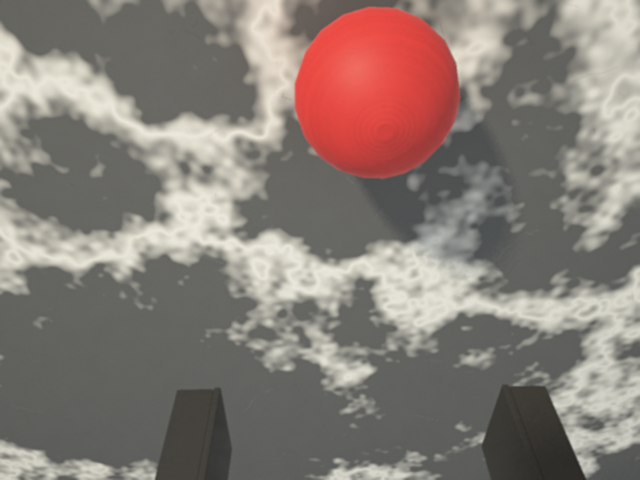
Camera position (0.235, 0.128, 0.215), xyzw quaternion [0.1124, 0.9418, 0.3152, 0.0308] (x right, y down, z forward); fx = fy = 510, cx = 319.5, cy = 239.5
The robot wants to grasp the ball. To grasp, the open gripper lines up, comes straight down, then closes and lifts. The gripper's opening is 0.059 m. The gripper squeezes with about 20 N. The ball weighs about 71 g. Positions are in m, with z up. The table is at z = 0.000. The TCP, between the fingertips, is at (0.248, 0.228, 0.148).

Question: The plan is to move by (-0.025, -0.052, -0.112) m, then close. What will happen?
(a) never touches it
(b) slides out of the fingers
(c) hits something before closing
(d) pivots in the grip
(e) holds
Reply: b

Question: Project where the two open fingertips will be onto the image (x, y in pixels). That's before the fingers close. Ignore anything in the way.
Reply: (288, 21) and (465, 20)

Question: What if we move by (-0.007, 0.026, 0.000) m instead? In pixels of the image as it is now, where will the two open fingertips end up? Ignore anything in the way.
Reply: (288, 473) and (522, 470)

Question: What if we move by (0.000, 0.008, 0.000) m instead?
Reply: (238, 439) and (491, 436)

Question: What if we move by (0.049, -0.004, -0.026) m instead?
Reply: (62, 352) and (279, 350)

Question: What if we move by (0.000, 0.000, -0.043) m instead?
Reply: (246, 288) and (449, 286)
